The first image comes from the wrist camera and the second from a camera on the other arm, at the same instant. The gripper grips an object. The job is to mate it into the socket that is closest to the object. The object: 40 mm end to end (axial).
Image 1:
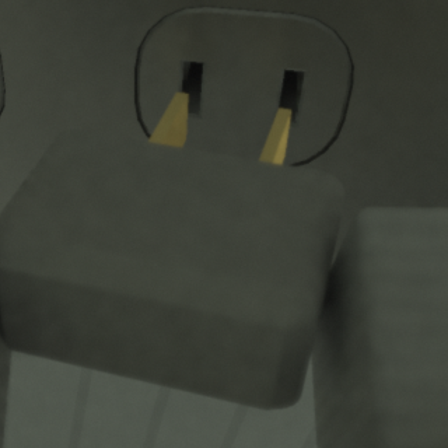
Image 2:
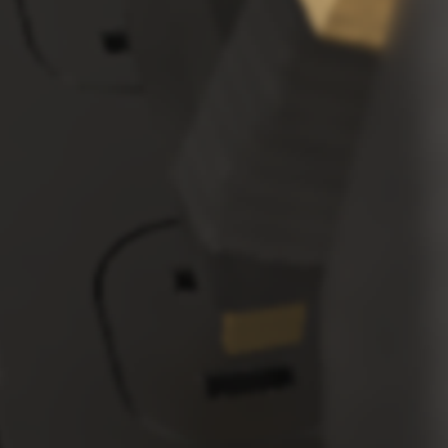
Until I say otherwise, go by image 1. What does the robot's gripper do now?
Swing the object's back end 9° right, pivoting on its tip. Move the object 0.7 mm right and 0.6 mm closer to the camera. Then guide it straight in.
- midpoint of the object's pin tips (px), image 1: [231, 122]
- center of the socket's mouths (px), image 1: [240, 94]
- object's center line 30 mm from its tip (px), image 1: [163, 274]
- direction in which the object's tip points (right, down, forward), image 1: [0.30, -0.68, 0.67]
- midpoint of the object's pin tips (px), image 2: [243, 281]
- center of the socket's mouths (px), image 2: [232, 325]
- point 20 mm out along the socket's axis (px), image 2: [242, 155]
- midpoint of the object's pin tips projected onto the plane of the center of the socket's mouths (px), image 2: [240, 330]
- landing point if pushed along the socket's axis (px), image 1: [234, 97]
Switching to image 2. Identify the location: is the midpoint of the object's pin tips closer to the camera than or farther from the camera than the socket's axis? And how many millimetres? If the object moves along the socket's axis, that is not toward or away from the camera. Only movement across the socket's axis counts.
closer, 0.5 mm
